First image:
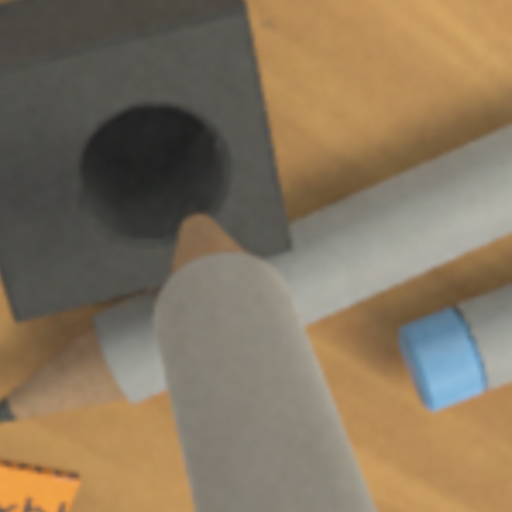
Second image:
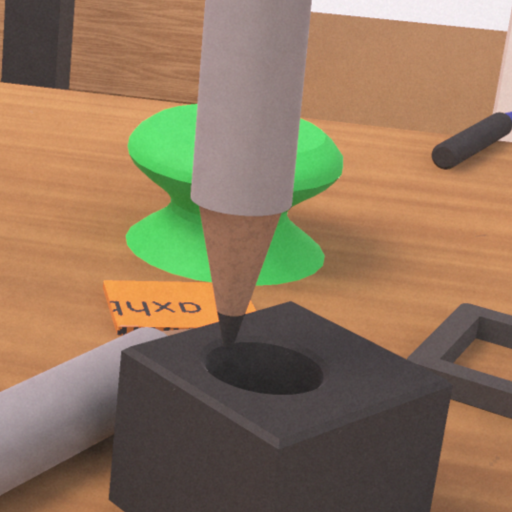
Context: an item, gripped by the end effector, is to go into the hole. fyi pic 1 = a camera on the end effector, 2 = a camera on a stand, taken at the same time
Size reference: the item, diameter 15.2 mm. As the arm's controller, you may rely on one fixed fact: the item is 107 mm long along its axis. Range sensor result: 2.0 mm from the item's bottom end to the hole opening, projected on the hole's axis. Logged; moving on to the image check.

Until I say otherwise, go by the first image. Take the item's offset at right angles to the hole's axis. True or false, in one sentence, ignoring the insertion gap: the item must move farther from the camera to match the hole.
False, it must not move farther from the camera.
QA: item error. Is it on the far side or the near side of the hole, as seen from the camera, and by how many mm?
Far side, 4.7 mm
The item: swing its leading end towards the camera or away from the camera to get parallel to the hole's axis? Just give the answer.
Away
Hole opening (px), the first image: (152, 176)
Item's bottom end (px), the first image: (191, 207)
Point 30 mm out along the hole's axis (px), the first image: (184, 297)
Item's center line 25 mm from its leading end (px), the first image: (224, 317)
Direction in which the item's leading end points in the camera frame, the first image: [-0.22, -0.58, 0.78]
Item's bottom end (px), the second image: (228, 345)
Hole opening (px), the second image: (264, 363)
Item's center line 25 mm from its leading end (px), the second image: (241, 194)
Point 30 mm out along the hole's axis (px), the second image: (287, 182)
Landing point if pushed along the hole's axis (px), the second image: (226, 357)
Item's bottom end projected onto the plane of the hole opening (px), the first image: (189, 200)
